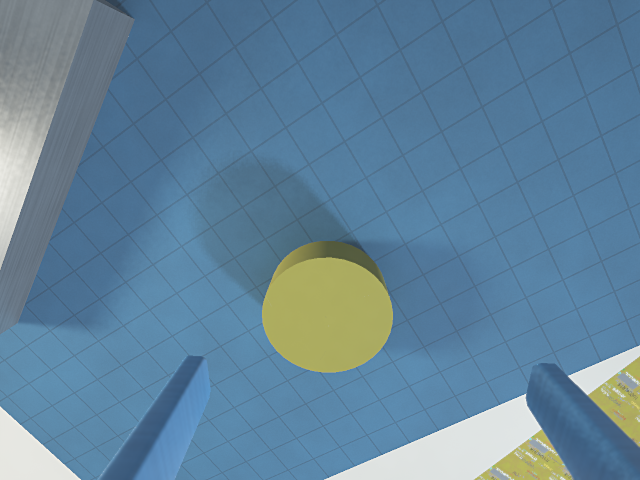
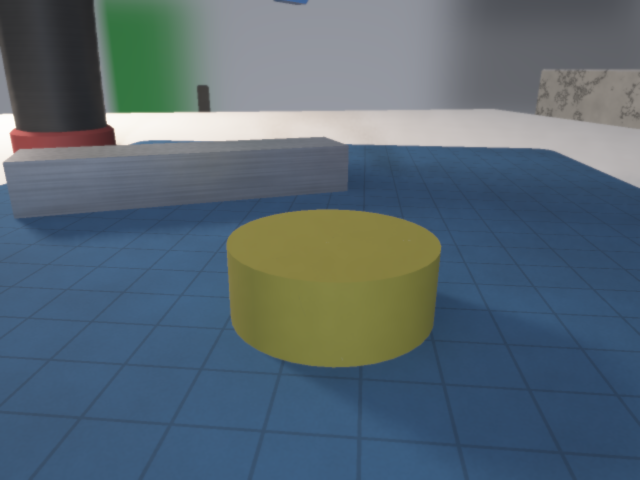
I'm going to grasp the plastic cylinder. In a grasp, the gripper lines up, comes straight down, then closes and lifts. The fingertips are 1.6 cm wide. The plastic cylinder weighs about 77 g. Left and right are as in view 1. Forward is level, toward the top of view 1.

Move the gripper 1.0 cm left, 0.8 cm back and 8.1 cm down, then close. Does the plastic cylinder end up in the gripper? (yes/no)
yes

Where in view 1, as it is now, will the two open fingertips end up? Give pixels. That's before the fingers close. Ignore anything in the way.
(242, 282) and (424, 285)

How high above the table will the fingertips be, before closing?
1.6 cm
